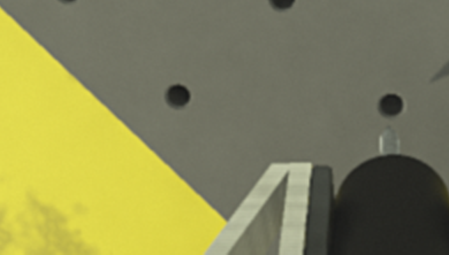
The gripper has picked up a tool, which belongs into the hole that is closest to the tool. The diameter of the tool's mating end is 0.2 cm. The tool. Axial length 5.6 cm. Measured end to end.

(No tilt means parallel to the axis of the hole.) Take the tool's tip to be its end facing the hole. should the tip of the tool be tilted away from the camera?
no
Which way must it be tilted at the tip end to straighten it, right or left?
right
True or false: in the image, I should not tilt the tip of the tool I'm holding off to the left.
True
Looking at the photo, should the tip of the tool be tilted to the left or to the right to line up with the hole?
To the right.
